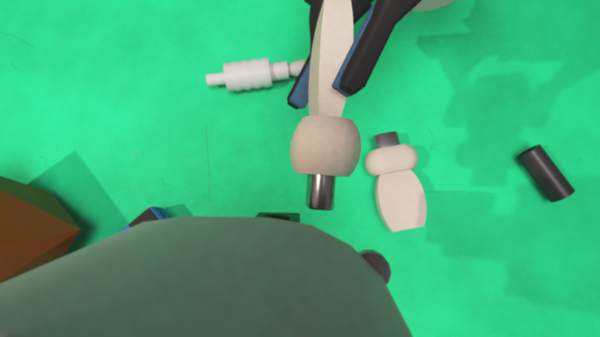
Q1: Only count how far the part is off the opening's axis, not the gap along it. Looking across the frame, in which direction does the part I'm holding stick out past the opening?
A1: To the right.
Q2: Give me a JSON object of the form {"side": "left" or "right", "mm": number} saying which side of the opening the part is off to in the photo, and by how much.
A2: {"side": "right", "mm": 11.5}
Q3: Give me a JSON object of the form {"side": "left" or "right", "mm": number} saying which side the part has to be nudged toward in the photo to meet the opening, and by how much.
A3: {"side": "left", "mm": 11.5}
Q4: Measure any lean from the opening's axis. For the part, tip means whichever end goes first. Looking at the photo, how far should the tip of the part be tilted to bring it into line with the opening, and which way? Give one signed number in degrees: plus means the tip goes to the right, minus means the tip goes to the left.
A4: 3°
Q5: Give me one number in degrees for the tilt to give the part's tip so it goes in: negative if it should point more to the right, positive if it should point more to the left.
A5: -3°
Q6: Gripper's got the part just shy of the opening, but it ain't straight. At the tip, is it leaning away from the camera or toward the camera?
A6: Toward
